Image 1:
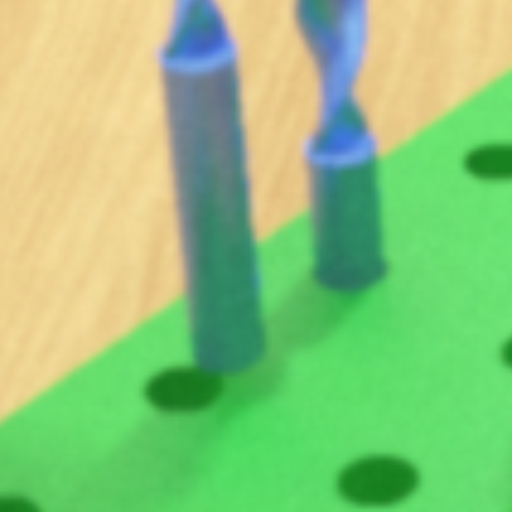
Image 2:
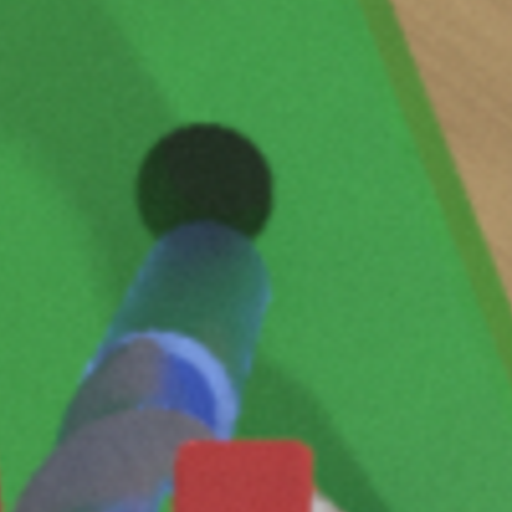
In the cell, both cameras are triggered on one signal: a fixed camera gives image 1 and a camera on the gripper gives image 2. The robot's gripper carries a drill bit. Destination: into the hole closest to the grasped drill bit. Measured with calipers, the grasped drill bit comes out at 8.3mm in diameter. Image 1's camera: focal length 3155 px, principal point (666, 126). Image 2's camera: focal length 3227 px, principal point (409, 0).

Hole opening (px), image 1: (184, 388)
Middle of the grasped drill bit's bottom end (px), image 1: (229, 356)
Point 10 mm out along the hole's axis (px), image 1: (175, 314)
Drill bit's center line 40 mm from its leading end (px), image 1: (196, 44)
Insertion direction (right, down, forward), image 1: [0.01, 0.84, 0.54]
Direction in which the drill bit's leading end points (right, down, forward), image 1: [0.01, 0.85, 0.53]
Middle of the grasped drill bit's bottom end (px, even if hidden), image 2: (205, 284)
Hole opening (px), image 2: (204, 191)
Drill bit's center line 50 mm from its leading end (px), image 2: (137, 455)
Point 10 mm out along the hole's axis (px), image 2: (193, 214)
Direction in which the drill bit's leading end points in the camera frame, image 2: [0.00, -0.08, 1.00]
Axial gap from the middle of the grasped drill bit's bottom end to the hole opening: 2.0 mm
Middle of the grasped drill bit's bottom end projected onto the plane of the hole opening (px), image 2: (207, 279)
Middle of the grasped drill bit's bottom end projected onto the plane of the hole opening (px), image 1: (230, 370)
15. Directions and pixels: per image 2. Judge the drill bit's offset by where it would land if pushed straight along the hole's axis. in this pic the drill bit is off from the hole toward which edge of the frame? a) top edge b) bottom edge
b
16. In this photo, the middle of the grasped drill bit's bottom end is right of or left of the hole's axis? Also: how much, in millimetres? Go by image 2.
Right, 0.1 mm
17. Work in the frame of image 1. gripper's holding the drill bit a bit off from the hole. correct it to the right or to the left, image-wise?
to the left
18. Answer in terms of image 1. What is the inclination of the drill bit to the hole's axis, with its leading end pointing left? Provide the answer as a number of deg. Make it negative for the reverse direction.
0
